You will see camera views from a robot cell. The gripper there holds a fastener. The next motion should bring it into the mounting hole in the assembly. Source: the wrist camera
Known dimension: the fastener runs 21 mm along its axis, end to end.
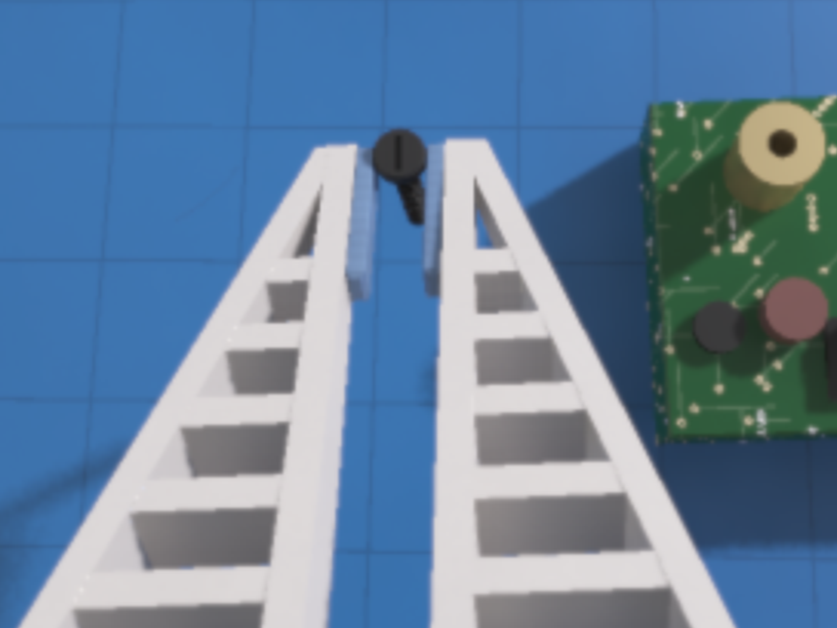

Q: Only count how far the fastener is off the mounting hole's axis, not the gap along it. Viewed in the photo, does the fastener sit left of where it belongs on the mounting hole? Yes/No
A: Yes

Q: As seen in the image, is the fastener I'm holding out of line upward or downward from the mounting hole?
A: downward

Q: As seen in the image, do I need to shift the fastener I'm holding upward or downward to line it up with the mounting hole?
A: upward

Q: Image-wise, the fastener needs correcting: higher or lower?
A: Higher

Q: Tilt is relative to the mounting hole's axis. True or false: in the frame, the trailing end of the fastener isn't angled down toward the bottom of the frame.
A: True

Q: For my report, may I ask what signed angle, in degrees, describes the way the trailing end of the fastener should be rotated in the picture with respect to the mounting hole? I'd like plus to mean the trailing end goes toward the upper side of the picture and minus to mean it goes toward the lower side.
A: -6°

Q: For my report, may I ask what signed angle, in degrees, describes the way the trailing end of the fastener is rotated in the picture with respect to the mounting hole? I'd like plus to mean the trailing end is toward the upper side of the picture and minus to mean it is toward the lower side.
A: +6°
